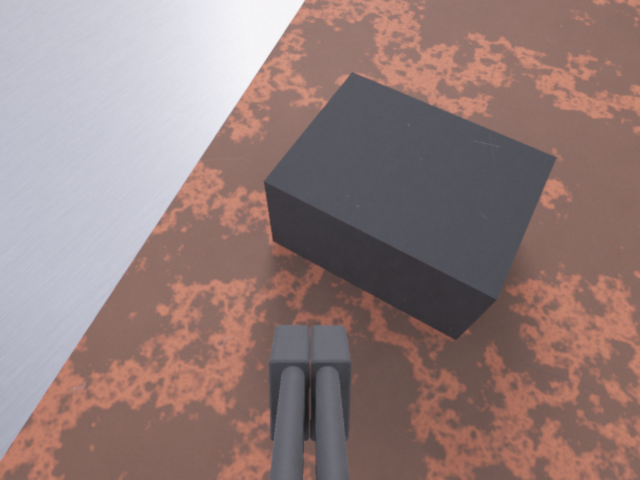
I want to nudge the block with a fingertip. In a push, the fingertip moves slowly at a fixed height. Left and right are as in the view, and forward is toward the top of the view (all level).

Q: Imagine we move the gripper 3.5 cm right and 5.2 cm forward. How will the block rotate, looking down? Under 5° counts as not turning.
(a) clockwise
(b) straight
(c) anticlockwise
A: c

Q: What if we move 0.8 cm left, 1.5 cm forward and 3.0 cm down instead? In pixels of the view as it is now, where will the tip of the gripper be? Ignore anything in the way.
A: [289, 341]
